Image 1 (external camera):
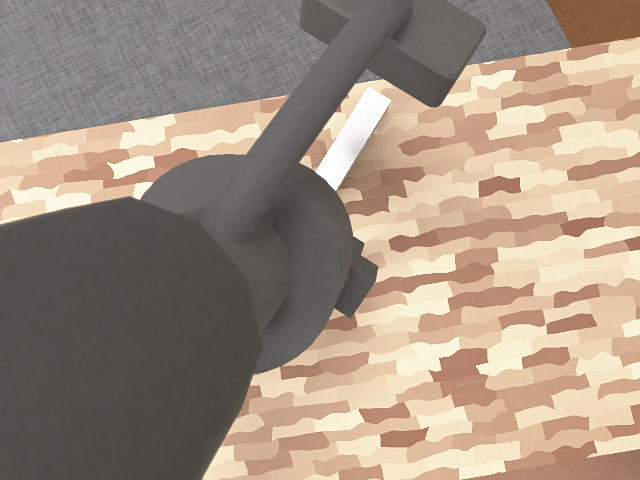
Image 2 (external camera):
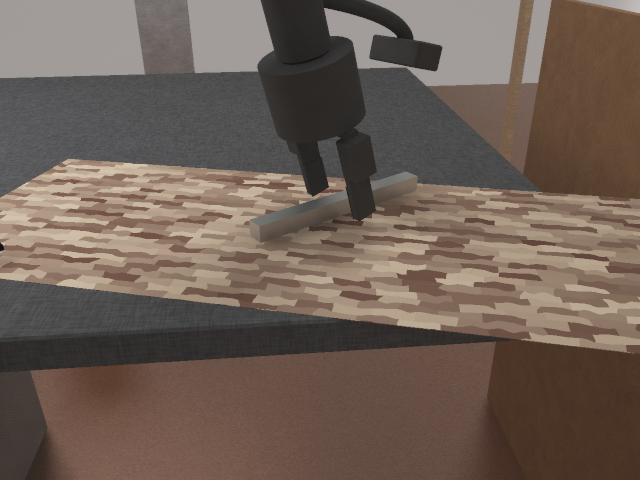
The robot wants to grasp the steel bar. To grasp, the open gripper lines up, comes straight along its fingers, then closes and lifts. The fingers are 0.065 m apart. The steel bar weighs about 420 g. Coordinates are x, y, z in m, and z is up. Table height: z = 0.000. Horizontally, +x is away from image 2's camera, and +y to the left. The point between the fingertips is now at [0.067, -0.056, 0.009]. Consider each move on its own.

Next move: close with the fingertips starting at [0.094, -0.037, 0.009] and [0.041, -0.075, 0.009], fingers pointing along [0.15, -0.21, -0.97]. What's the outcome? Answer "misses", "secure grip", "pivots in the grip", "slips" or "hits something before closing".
secure grip

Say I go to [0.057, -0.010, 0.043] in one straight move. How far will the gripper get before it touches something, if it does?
All the way

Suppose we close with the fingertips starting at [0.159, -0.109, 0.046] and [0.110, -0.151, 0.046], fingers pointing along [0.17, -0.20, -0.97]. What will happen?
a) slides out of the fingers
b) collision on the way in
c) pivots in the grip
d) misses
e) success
d

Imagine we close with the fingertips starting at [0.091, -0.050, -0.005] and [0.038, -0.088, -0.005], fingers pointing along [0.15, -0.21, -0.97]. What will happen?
A finger hits the table on the way in.

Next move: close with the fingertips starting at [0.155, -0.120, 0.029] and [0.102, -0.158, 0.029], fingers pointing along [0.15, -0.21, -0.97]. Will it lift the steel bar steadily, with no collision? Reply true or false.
false

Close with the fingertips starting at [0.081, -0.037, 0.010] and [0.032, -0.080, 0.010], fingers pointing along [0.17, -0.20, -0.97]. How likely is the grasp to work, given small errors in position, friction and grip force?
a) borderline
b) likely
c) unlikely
b

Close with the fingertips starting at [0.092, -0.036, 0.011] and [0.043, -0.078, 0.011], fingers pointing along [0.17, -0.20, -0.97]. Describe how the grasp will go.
It's held firmly, and lifts cleanly.

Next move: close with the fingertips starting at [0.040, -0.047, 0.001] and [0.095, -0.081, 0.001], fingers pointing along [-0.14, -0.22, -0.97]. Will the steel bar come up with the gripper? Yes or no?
No

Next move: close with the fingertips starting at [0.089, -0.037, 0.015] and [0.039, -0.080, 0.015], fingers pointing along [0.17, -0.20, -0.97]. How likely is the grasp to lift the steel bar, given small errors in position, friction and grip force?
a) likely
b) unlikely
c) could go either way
a
